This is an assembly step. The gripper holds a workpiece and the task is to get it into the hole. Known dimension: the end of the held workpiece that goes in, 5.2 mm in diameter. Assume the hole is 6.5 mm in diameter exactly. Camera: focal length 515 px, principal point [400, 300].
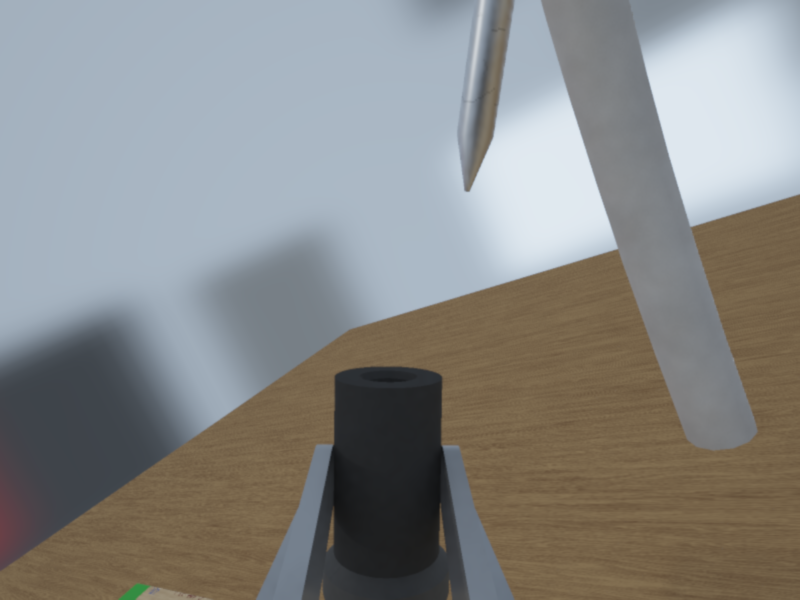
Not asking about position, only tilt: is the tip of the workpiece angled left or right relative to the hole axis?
left
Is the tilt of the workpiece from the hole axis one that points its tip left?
yes
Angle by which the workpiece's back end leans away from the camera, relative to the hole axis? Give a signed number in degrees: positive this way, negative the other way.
-15.8
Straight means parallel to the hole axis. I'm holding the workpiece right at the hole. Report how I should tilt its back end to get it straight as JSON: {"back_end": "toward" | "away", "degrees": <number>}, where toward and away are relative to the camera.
{"back_end": "away", "degrees": 15.8}
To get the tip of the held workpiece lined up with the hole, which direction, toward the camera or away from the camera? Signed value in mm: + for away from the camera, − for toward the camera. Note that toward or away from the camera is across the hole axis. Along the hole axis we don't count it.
-3.2
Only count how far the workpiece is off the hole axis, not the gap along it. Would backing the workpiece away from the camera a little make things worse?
Yes
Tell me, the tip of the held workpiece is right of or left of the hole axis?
right
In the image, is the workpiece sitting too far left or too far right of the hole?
Right
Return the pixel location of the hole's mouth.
[388, 376]
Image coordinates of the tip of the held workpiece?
[467, 191]
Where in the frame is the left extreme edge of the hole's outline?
[366, 375]
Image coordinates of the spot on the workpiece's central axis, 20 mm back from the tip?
[488, 41]
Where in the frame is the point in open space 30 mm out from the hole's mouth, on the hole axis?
[391, 166]
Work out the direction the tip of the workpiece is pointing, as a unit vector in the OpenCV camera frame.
[-0.10, 0.94, 0.33]
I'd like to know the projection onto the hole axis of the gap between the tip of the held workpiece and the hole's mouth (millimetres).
27.0 mm
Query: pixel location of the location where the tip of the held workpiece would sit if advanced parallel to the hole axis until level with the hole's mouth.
[463, 373]
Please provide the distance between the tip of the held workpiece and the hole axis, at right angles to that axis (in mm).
11.5 mm
